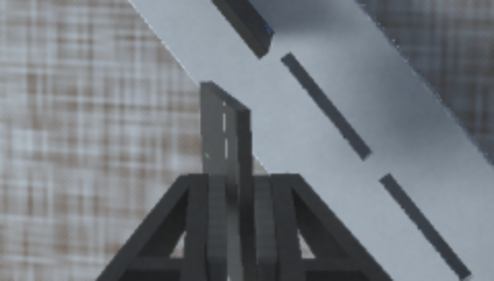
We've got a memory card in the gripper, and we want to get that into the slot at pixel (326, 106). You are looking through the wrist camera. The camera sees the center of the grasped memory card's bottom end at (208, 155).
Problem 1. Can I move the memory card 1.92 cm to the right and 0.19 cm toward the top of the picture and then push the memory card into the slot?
No. Swing the memory card's tail end 15° to the left and 7° toward the bottom of the picture, pivoting on its leading end. Turn it 37° anticlockwise, as seen from its tail end. Then make that move, and push it straight in.
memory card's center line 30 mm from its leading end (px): (243, 202)
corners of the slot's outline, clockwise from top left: (279, 59), (290, 51), (373, 153), (362, 161)
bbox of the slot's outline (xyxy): [279, 51, 373, 161]
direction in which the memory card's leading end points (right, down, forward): [-0.07, 0.03, 1.00]
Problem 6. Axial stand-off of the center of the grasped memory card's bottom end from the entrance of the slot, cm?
Unclear when looking along the axis: roughly 2.40 to 4.20 cm. A look from the side would settle it.
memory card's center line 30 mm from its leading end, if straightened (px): (181, 228)
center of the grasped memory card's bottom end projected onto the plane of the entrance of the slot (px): (224, 111)
